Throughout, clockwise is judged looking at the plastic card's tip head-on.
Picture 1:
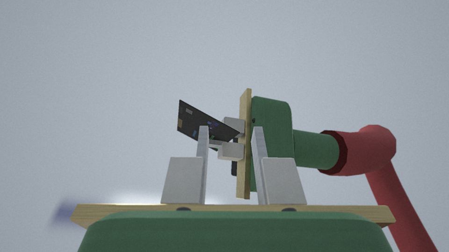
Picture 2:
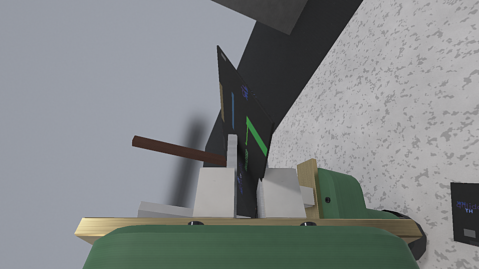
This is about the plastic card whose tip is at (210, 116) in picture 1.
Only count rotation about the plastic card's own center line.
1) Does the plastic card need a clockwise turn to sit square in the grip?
No
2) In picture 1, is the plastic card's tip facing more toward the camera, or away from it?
Toward
